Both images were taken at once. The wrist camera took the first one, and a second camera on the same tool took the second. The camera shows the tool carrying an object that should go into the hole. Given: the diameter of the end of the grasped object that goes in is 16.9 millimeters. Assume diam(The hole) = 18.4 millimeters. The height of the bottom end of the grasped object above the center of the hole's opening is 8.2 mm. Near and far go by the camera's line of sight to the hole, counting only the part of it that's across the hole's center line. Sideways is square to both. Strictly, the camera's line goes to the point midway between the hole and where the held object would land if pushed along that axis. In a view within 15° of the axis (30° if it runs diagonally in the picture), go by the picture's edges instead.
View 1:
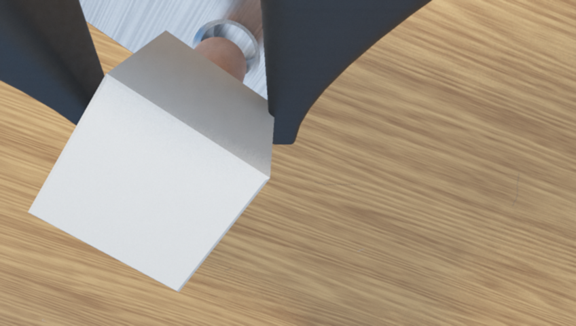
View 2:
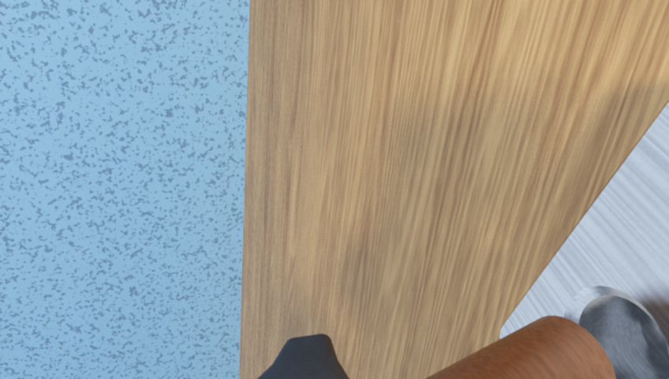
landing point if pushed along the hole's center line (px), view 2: [611, 349]
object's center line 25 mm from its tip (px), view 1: [206, 87]
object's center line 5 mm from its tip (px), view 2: [556, 371]
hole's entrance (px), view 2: [611, 349]
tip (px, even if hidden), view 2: [576, 359]
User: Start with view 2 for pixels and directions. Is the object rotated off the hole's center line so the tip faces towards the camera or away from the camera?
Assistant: away
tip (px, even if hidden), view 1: [219, 64]
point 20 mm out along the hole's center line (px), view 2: [521, 374]
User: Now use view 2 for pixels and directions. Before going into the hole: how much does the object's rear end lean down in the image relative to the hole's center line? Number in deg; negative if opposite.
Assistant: +11
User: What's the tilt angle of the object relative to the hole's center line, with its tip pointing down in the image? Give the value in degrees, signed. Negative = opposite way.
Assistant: -11
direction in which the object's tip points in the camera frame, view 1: [0.00, -0.43, 0.90]
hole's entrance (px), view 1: [226, 54]
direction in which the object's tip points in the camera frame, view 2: [0.85, -0.24, 0.47]
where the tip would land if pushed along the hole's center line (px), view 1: [226, 54]
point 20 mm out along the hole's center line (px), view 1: [208, 79]
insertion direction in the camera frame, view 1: [0.14, -0.55, 0.83]
